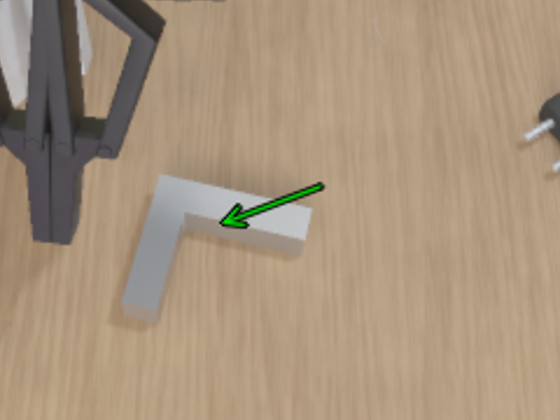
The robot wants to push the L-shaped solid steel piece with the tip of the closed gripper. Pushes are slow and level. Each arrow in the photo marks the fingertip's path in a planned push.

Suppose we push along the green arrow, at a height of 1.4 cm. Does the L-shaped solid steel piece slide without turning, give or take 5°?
No.
